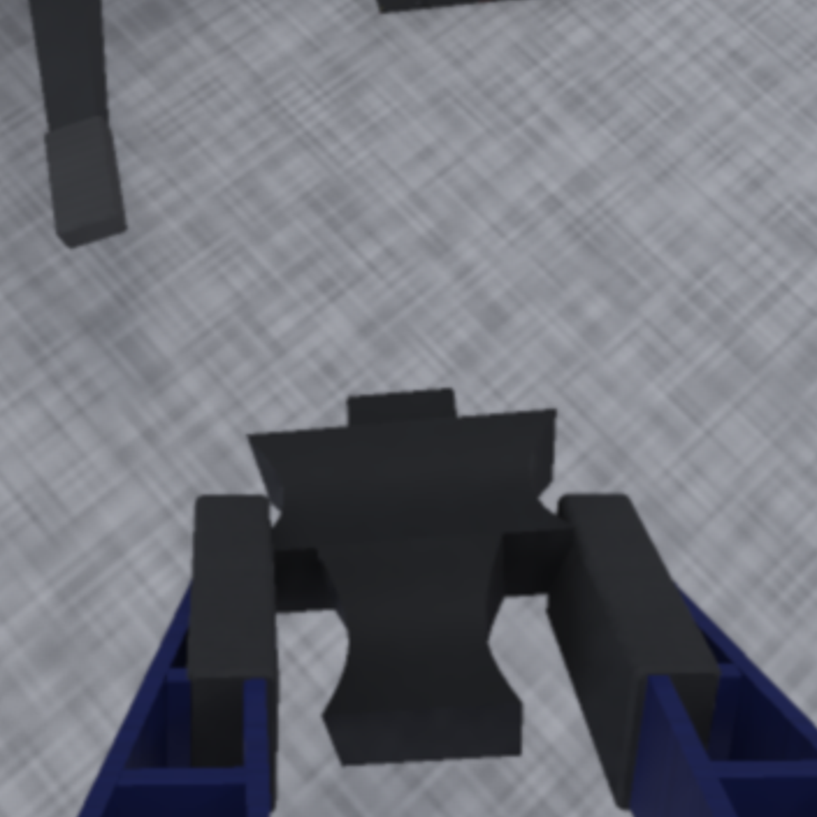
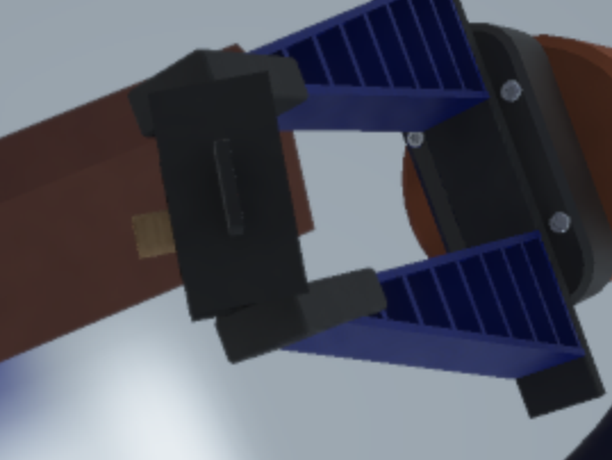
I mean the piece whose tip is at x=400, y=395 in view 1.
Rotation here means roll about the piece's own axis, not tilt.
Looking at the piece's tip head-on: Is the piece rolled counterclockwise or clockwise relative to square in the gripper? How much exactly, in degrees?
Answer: clockwise, 10°
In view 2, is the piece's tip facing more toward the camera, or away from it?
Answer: toward
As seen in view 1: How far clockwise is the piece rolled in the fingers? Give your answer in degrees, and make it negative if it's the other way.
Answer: -10
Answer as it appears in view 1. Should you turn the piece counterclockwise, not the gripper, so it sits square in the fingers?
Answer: no
